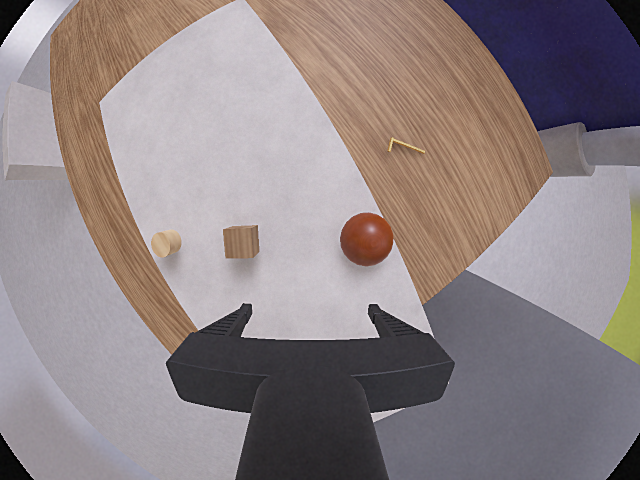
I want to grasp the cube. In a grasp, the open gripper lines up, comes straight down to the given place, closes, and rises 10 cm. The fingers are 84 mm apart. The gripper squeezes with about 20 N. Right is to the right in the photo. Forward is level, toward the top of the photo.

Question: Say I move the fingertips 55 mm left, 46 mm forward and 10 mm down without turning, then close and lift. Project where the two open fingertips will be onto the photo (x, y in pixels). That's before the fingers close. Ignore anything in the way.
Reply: (185, 244) and (291, 245)

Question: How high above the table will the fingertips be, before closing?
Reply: 32 mm

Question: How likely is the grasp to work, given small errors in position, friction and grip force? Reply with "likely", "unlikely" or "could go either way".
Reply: unlikely

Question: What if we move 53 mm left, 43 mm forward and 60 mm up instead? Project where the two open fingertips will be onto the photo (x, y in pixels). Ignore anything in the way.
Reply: (126, 273) and (281, 283)

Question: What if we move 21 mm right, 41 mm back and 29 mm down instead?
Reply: (287, 335) and (379, 333)

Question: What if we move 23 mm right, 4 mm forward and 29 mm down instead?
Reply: (287, 289) and (386, 288)

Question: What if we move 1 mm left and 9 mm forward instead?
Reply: (249, 297) and (367, 298)

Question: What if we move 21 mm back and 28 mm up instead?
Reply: (247, 354) and (374, 354)

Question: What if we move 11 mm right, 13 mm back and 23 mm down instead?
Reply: (273, 311) and (373, 310)

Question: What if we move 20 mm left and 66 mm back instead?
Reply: (240, 373) and (338, 377)
